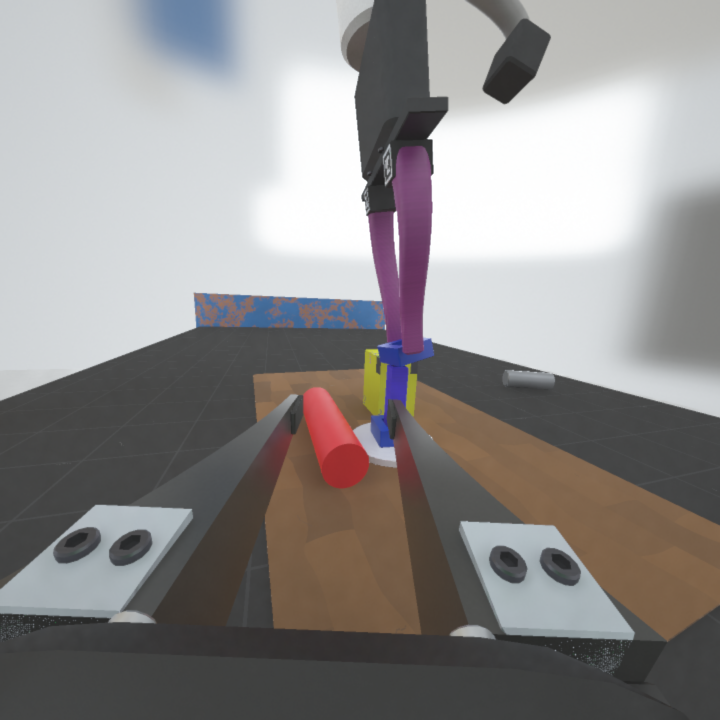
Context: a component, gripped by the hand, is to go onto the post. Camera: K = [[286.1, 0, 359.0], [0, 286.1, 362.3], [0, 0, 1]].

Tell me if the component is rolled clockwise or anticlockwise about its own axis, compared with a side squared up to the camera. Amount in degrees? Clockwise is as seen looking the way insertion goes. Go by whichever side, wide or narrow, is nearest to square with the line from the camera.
Anticlockwise, 32 degrees

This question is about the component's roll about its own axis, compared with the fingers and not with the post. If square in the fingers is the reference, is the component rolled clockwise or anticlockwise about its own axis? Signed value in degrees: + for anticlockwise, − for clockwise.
+16

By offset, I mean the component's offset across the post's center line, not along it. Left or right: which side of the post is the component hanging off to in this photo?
right

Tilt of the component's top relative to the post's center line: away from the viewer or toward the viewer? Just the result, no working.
Toward

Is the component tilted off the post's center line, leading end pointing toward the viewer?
No

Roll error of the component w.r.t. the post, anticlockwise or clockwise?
Anticlockwise

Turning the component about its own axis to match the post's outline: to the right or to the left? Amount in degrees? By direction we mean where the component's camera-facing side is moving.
Left, 13 degrees

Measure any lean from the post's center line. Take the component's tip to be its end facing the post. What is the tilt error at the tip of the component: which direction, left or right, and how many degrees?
Right, 14°

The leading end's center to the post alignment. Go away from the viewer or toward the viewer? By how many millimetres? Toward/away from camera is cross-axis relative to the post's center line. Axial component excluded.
Unclear from this view: somewhere between 12.0 mm toward and 4.0 mm away. A closer look or another angle would help.

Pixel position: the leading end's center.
x=406, y=359

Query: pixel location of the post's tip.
x=397, y=365

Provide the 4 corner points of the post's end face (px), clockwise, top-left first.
x=389, y=363, x=401, y=363, x=406, y=366, x=393, y=366

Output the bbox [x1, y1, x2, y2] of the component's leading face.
[379, 352, 434, 367]

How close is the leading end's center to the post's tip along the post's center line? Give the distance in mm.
4.9 mm

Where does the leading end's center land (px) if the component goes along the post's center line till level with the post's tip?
x=405, y=365
